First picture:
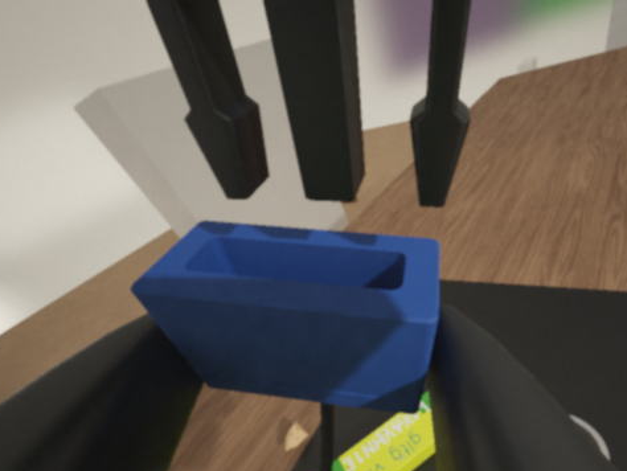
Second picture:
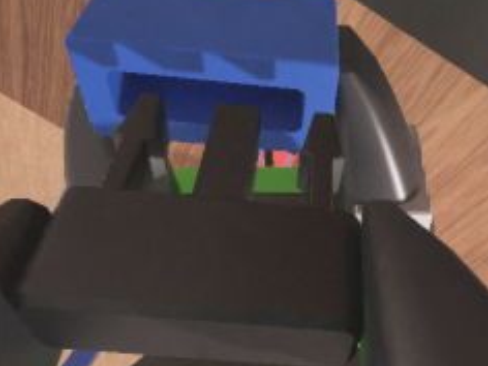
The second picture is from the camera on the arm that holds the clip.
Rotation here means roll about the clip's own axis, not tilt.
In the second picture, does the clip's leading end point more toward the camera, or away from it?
Away
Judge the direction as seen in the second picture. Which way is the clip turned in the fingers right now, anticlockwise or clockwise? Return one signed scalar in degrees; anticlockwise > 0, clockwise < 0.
-6
